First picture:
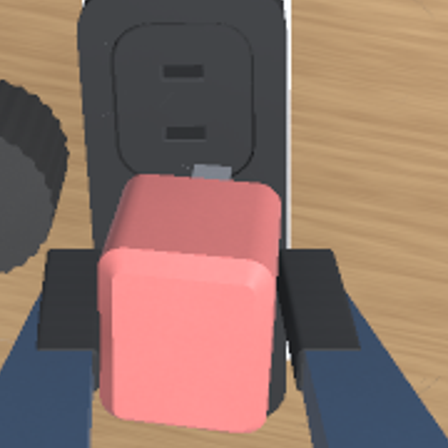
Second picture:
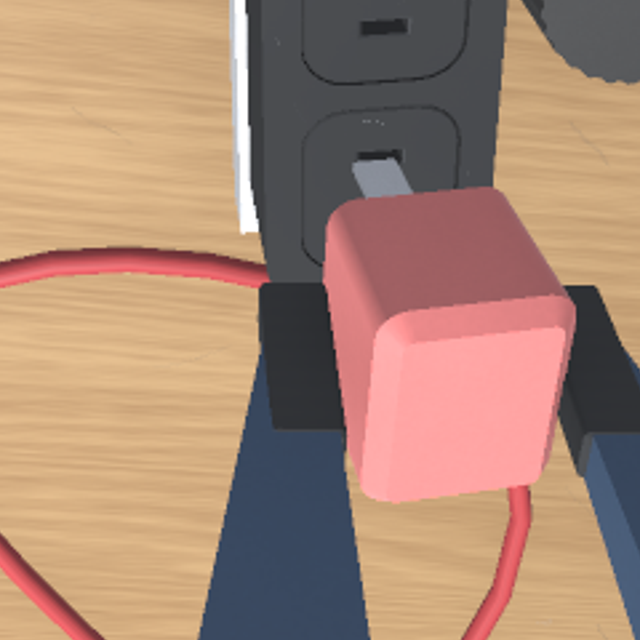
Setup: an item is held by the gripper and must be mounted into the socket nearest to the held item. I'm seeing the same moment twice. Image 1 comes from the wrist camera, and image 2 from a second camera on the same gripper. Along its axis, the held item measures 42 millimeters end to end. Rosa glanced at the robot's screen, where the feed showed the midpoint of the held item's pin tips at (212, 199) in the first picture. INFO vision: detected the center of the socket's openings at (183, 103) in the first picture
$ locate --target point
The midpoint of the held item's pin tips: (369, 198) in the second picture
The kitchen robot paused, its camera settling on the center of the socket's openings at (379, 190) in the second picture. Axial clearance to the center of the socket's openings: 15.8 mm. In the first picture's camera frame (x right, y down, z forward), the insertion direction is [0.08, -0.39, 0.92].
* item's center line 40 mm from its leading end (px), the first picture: (183, 343)
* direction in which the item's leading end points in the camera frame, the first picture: [0.17, -0.39, 0.90]
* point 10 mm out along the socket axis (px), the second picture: (393, 229)
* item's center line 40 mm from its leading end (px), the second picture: (466, 401)
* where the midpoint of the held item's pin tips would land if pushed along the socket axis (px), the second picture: (349, 136)
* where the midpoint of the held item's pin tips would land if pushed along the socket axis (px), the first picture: (213, 156)

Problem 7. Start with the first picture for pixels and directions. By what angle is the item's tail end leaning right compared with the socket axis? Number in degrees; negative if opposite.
-5.1

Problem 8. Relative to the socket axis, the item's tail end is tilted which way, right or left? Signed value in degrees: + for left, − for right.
5.1

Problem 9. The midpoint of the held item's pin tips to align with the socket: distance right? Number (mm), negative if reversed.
-6

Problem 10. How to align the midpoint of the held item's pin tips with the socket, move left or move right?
left

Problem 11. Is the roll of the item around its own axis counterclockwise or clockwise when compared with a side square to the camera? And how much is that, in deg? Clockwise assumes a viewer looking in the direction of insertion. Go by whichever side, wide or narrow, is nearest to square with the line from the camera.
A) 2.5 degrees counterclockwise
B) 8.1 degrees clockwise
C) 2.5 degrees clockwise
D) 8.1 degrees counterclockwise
D

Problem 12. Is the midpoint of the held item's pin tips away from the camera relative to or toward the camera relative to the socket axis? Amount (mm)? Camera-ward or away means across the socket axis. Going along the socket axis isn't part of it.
away, 11 mm

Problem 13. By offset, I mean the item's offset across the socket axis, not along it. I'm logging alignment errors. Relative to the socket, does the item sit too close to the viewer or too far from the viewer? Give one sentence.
It sits too far from the viewer.

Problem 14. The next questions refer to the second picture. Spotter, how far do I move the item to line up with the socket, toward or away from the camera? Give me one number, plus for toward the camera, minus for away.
-12 mm

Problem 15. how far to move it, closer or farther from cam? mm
farther, 12 mm
